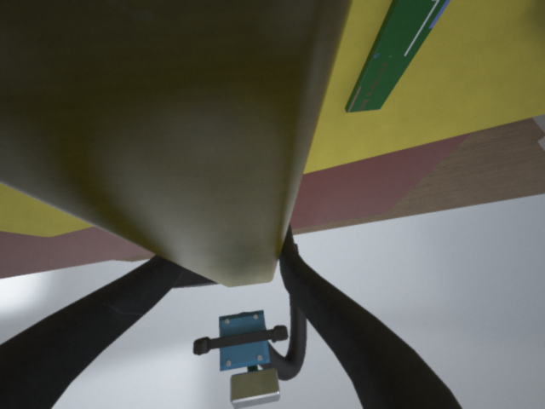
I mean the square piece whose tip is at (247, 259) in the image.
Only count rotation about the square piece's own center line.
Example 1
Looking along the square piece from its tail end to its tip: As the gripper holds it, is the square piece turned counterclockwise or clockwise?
Counterclockwise

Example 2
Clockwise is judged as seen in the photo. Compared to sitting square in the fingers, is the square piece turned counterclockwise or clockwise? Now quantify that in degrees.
7° counterclockwise

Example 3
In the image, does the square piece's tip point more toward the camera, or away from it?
Away
